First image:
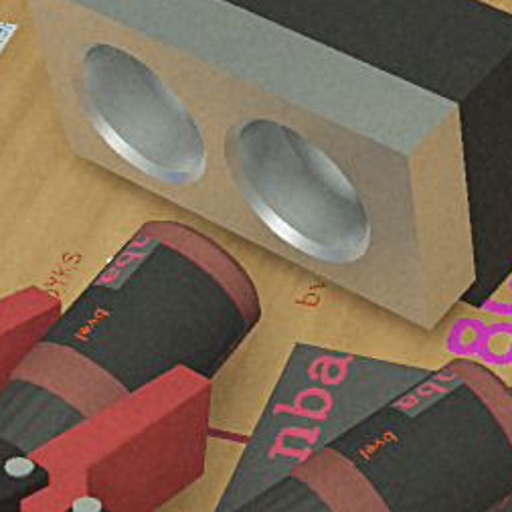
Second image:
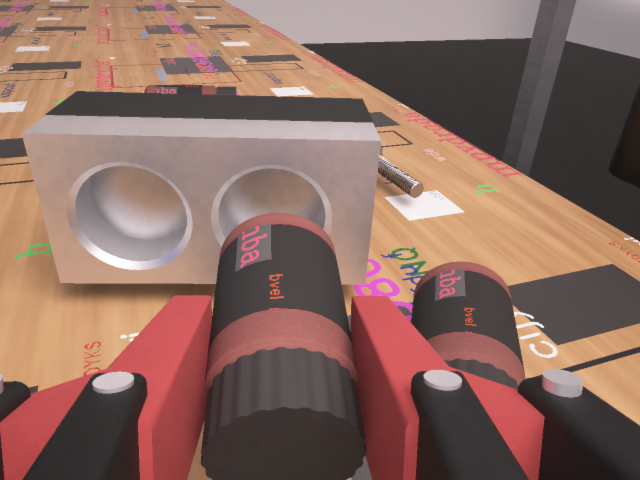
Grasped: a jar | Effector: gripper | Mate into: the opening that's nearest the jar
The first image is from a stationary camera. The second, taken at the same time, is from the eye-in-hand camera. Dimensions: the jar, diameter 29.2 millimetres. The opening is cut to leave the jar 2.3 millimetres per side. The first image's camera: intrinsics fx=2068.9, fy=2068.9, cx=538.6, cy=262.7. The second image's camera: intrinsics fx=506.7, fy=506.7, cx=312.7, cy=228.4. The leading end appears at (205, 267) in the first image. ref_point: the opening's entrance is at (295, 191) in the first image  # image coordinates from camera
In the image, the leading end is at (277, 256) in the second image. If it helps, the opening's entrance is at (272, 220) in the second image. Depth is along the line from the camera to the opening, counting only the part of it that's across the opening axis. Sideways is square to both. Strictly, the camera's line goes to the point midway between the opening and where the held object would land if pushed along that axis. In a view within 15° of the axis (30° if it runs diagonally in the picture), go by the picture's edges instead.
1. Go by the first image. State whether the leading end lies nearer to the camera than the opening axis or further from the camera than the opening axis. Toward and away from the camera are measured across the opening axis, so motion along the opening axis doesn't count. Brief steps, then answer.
The first image: leading end at (205, 267), opening at (295, 191)
The second image: leading end at (277, 256), opening at (272, 220)
Let g be the gap along the axis, d the offset away from the first image's camera, and s the offset downward in the first image
s ≈ -1.9 mm
In the first image it looks 22.8 mm out along the axis: 0.87 g + 0.49 d = 22.8
In the second image it looks 2.0 mm across the axis (right is positive): -0.55 d + 0.84 s = 2.0
Solving: g = 29.9 mm, d = -6.5 mm
Answer: nearer
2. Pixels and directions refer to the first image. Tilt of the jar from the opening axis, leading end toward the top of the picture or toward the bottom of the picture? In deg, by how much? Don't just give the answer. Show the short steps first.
Leading end at (205, 267)
30 mm back along its center line: (109, 379)
If it were straight, that would be at (102, 368)
The difference has a component of 12.6 px toward the bottom of the picture
At about 5.36 px/mm, that's 12.6 / 5.36 = 2.4 mm
Its back end leans asin(2.4 / 30) = 5° that way, so its leading end points toward the top of the picture
Answer: up, 5°
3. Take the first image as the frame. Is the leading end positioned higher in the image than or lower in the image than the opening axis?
higher
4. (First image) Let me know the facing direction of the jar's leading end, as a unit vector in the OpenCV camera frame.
[0.52, -0.70, 0.49]
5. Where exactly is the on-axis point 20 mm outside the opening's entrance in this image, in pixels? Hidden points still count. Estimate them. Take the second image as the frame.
(270, 255)
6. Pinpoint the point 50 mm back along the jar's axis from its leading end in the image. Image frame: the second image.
(283, 431)
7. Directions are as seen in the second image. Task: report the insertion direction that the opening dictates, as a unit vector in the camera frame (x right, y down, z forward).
[-0.05, -0.50, 0.86]
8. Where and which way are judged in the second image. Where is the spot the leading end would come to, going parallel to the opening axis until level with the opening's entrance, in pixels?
(279, 203)
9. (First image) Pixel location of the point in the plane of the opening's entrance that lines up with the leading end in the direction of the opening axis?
(300, 174)
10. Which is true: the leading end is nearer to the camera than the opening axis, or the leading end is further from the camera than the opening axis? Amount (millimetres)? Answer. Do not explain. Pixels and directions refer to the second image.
nearer, 6.3 mm
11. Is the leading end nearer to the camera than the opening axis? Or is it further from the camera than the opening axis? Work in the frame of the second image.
nearer
